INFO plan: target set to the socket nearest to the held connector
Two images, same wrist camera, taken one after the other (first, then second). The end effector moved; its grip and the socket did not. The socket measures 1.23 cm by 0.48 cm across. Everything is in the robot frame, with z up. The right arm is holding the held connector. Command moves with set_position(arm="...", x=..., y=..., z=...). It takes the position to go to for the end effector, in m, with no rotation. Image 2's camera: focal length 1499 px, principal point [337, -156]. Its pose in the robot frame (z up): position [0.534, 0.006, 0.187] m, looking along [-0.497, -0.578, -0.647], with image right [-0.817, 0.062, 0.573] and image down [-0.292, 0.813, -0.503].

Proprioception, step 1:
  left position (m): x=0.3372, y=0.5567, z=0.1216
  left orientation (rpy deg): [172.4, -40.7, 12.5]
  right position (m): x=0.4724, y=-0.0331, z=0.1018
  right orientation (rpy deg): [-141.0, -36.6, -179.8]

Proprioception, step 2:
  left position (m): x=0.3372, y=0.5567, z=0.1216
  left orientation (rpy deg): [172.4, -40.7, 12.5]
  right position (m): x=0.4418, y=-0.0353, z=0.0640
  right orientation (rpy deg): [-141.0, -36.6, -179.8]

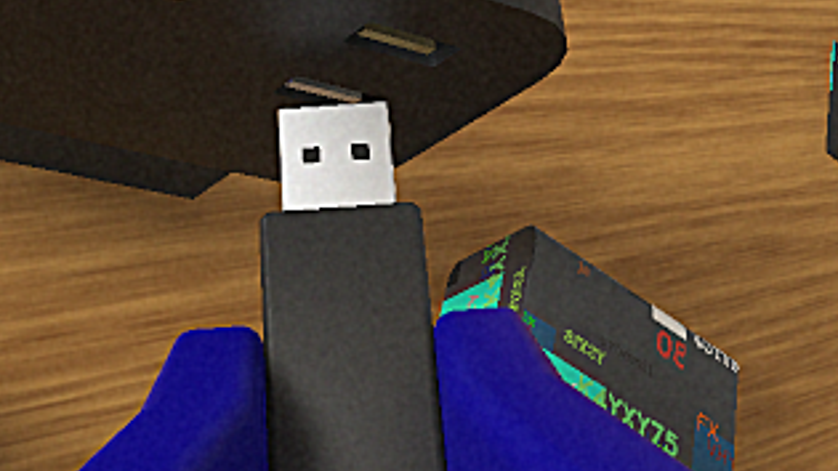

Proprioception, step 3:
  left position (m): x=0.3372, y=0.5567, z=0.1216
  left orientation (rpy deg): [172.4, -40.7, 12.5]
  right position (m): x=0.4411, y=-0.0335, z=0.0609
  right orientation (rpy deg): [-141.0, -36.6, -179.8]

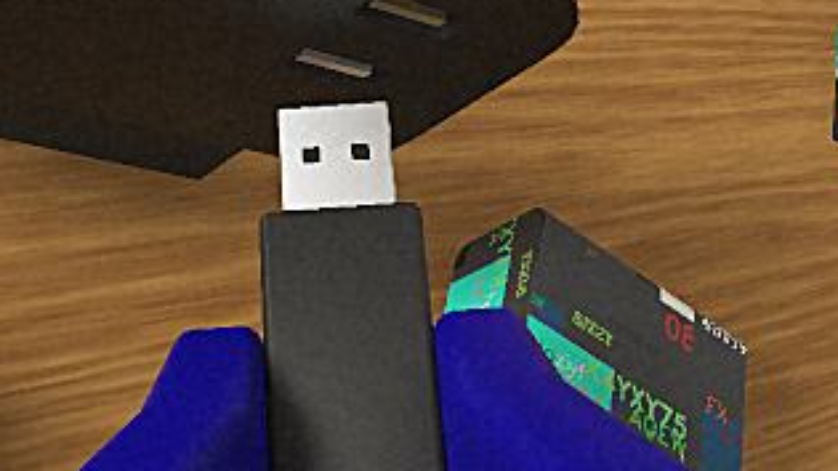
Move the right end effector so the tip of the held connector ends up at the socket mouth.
set_position(arm="right", x=0.4395, y=-0.0394, z=0.0603)

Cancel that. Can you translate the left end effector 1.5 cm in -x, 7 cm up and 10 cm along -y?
set_position(arm="left", x=0.3222, y=0.4567, z=0.1916)
